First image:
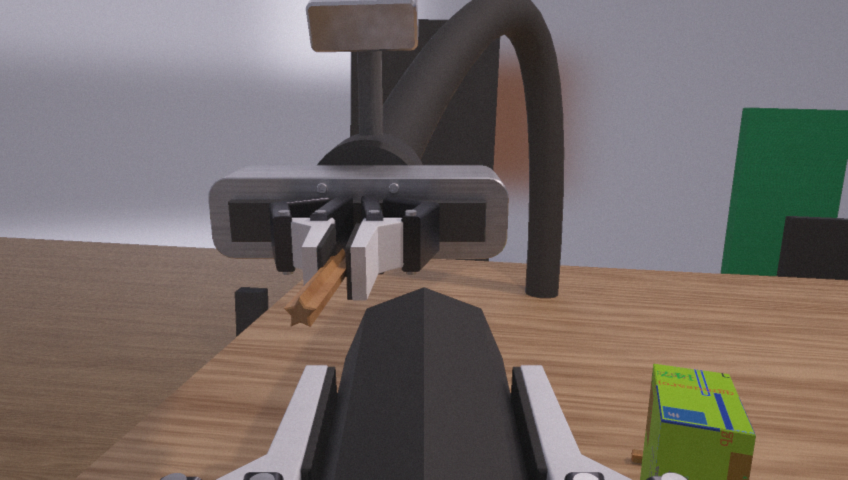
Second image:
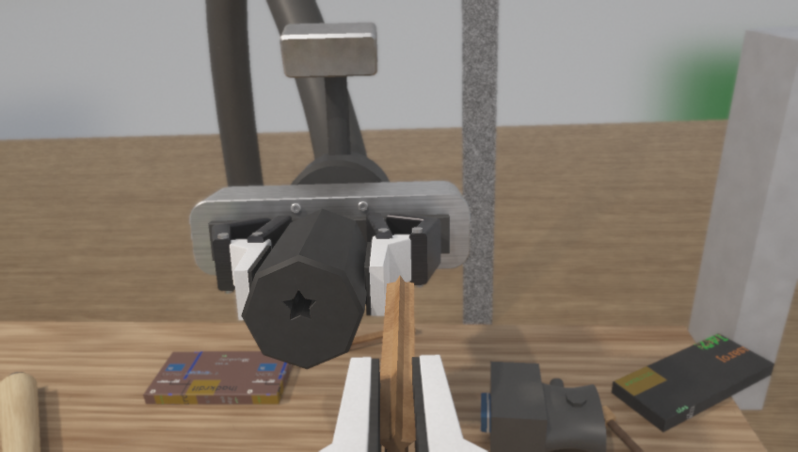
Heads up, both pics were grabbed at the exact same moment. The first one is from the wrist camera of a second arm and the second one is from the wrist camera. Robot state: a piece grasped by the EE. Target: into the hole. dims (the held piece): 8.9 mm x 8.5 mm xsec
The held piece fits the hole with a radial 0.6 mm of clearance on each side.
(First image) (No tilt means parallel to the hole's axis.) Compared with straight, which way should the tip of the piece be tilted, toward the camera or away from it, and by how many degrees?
Away from the camera, 10°

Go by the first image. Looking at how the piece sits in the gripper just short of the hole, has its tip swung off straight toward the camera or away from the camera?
Its tip has swung 10° toward the camera.

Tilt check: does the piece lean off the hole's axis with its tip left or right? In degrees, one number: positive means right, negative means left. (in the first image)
-5

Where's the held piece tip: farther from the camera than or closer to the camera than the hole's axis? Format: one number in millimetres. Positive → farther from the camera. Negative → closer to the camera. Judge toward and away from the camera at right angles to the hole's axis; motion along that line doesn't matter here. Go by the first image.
0

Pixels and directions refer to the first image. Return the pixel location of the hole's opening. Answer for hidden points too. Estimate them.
[426, 344]

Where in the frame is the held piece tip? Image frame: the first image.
[299, 314]

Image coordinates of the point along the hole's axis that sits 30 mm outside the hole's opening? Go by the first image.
[425, 293]

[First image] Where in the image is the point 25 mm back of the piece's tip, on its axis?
[319, 289]

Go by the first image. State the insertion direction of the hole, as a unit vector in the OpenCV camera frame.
[0.00, 0.37, -0.93]

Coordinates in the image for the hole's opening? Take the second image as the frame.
[299, 306]

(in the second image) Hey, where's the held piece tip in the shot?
[400, 286]

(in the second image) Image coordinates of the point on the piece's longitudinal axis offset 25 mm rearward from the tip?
[399, 331]

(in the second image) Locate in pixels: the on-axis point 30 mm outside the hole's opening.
[284, 346]

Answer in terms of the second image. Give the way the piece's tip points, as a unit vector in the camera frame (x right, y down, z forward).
[0.02, -0.43, 0.90]

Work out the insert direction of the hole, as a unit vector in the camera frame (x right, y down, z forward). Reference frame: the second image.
[-0.02, -0.25, 0.97]

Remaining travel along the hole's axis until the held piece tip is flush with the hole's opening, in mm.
3 mm

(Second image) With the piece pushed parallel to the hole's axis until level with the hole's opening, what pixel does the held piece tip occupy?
[400, 282]

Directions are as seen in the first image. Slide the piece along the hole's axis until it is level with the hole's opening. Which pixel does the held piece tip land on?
[297, 320]

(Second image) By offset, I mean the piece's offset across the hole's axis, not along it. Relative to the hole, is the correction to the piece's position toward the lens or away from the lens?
Away from the lens

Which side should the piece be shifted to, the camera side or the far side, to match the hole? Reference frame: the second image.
The far side, 14 mm.
